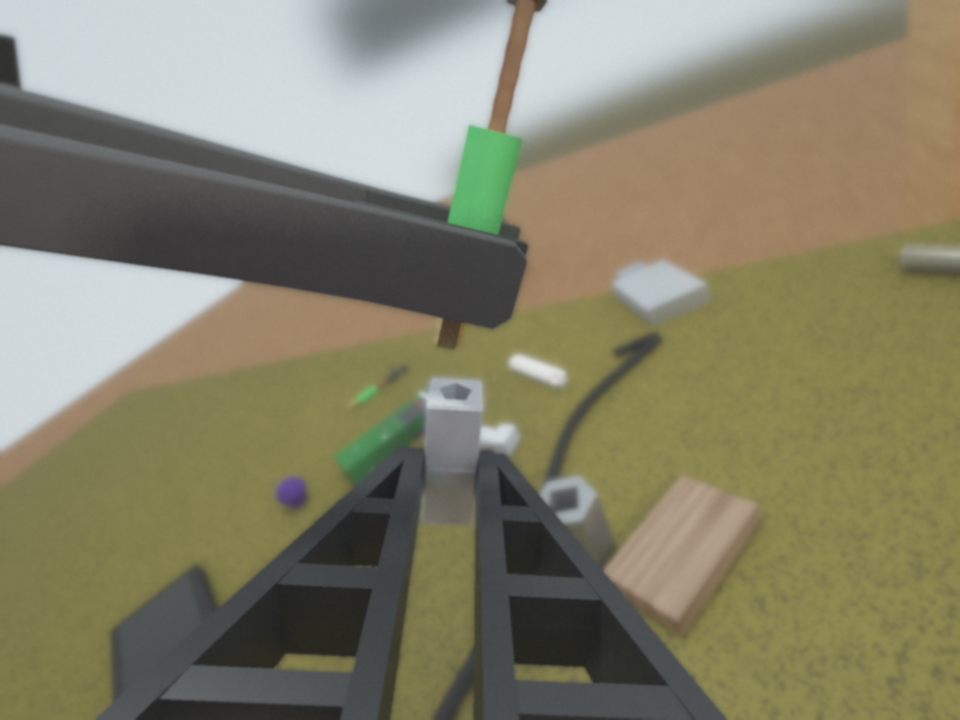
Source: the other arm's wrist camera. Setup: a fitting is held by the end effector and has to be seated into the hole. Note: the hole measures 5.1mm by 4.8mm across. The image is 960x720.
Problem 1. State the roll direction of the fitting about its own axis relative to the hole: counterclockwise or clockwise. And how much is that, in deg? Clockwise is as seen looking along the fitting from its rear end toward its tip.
clockwise, 1°
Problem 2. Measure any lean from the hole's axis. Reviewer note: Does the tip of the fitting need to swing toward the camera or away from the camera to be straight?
The tip needs to swing 3° away from the camera.
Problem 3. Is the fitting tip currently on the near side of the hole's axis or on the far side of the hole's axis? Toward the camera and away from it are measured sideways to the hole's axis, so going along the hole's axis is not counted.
far side
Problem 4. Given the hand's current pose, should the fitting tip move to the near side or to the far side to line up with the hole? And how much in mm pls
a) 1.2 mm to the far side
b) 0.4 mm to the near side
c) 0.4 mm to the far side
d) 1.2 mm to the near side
d
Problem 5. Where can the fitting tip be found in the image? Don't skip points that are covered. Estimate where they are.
(446, 344)
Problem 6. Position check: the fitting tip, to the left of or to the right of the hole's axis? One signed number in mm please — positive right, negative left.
-1.8
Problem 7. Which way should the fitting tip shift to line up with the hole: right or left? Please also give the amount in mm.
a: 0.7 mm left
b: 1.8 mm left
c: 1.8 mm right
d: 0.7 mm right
c
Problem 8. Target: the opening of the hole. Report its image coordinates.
(455, 391)
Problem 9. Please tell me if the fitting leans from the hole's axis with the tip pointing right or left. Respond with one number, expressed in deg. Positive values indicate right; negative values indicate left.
-9
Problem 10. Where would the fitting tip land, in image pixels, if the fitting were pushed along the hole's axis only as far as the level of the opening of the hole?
(443, 387)
